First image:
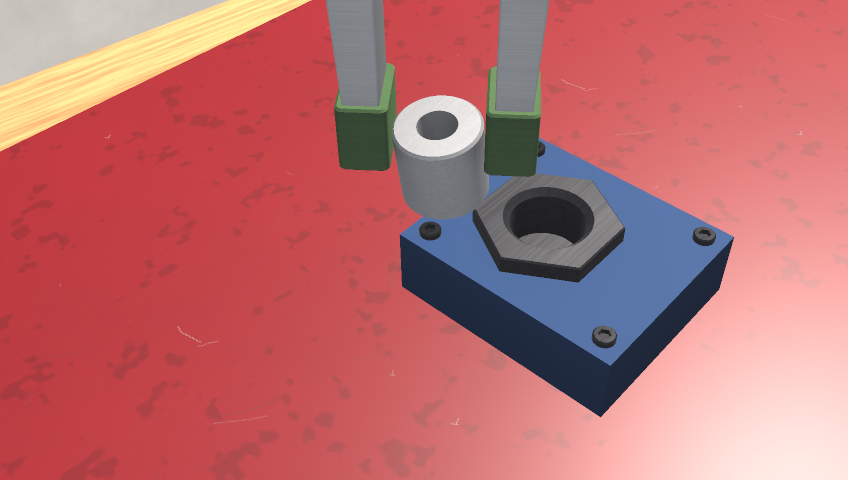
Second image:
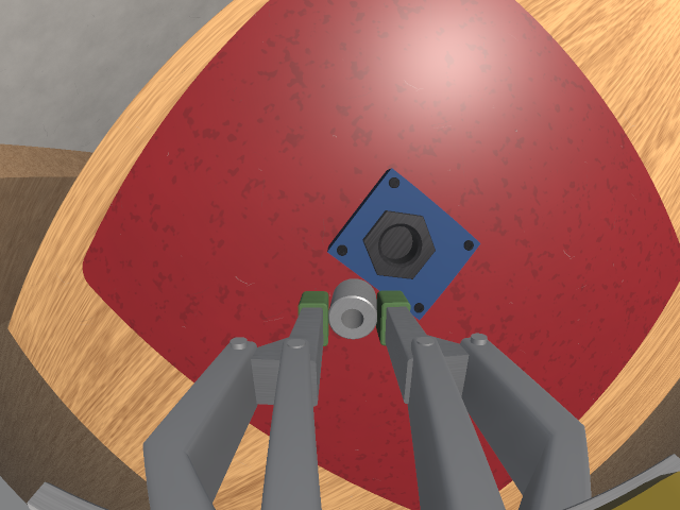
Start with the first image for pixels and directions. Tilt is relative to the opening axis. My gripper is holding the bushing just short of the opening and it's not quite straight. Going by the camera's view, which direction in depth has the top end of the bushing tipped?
Toward the camera

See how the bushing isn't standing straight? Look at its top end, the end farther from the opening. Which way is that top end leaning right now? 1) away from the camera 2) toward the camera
2

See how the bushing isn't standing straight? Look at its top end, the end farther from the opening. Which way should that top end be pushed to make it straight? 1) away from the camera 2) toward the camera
1

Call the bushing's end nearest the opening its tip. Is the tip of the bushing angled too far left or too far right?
Too far right

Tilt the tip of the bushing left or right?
Left

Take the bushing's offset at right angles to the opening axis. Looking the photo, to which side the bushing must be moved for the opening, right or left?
Right

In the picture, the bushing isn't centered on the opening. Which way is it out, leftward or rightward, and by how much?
Leftward, 24.3 mm

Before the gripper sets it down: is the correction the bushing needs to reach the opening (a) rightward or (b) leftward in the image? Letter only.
a

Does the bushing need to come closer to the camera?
No.

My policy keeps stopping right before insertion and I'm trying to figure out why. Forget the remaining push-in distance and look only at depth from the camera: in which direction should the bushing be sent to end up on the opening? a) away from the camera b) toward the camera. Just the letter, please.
a

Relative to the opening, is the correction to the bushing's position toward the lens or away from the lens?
Away from the lens
